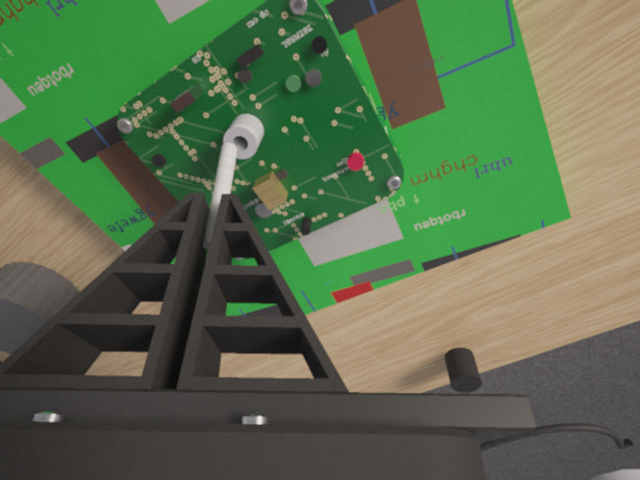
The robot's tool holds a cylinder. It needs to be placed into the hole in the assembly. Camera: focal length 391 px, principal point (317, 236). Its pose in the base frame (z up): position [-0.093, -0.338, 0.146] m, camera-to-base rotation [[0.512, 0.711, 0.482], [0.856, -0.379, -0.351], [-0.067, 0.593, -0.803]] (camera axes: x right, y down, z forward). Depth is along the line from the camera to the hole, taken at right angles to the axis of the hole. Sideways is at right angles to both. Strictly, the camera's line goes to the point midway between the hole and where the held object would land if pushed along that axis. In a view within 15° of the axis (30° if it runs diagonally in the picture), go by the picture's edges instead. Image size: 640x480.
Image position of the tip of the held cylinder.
(229, 148)

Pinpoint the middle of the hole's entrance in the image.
(240, 143)

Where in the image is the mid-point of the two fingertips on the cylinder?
(216, 205)

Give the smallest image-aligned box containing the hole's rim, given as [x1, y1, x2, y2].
[232, 135, 248, 150]

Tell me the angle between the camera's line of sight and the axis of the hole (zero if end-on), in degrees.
27

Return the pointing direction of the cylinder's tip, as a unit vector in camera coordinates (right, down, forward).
[0.01, -0.85, 0.53]

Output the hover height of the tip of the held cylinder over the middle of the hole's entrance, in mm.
5

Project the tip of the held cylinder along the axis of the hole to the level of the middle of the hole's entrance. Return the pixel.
(233, 142)

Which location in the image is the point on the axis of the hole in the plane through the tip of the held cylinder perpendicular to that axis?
(237, 149)

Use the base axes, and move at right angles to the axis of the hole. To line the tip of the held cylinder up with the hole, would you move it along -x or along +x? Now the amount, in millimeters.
1 mm +x

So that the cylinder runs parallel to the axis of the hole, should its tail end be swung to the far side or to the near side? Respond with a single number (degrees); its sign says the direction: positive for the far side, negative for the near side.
-16

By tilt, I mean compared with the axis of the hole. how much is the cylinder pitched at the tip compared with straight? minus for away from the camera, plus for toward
+16°

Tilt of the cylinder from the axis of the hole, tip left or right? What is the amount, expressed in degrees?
14° left

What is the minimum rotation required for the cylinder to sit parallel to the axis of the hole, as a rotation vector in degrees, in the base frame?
[-8, -20, 0]

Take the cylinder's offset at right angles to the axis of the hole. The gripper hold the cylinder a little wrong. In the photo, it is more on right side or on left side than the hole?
Left side

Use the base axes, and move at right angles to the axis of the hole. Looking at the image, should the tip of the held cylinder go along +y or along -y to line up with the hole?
+y

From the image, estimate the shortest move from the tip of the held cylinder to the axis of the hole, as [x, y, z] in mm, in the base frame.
[1.3, 1.9, 0.0]

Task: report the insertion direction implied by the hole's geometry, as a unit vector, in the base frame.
[0.00, 0.00, -1.00]
